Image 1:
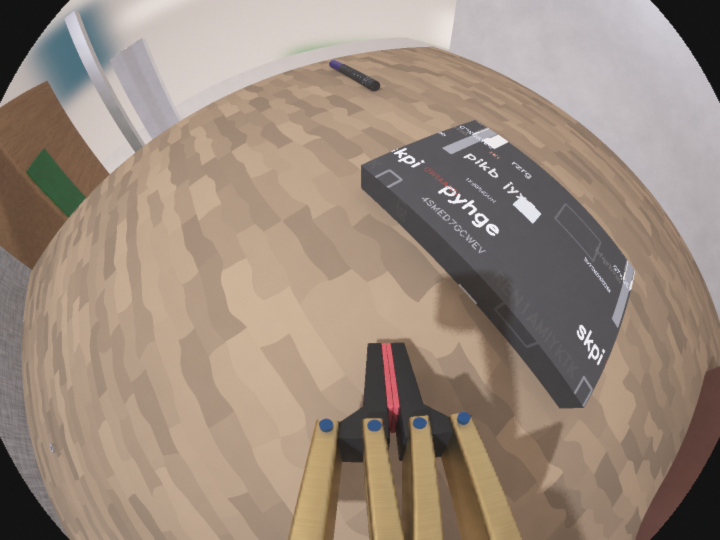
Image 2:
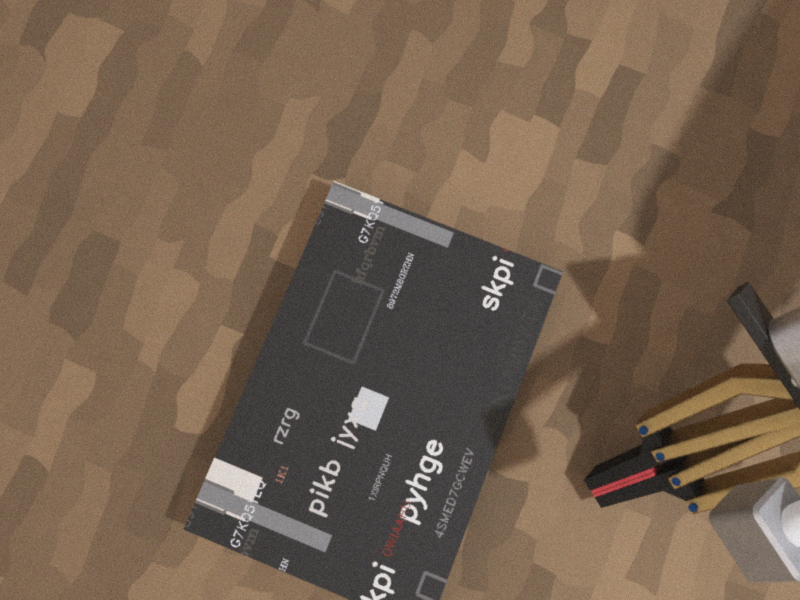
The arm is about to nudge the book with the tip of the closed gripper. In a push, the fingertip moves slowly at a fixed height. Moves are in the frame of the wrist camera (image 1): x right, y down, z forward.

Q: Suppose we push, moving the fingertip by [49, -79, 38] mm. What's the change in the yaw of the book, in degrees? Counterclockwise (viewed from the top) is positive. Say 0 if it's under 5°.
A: -17
